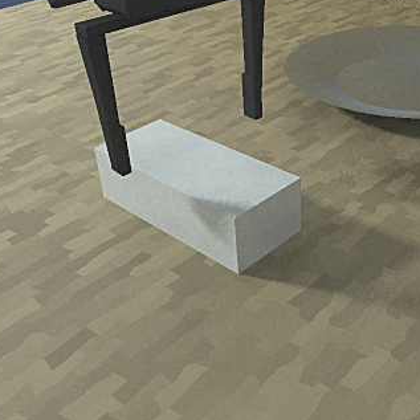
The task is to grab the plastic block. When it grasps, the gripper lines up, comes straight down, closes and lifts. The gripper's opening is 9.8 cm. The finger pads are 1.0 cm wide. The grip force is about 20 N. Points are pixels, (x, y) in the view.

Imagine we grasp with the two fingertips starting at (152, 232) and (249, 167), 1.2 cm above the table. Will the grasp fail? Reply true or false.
false
